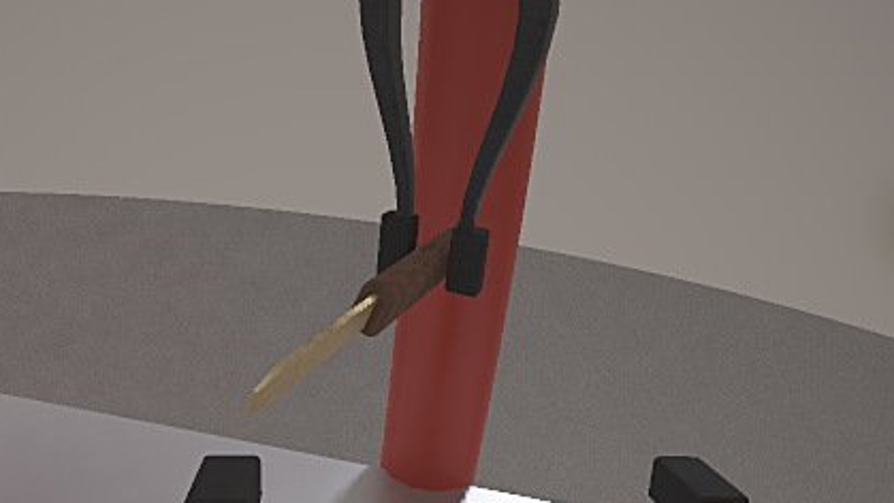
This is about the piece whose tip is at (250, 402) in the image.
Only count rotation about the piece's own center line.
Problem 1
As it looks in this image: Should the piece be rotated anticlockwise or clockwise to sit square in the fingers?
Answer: Anticlockwise

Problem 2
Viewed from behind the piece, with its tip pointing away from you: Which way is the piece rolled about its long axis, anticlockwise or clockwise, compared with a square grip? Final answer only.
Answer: Anticlockwise

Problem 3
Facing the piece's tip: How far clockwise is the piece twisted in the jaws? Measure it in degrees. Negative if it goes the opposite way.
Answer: 21

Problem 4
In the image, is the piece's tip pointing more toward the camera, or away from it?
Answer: Toward

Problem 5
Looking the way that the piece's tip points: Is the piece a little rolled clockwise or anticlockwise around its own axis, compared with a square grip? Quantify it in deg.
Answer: Anticlockwise, 21 degrees
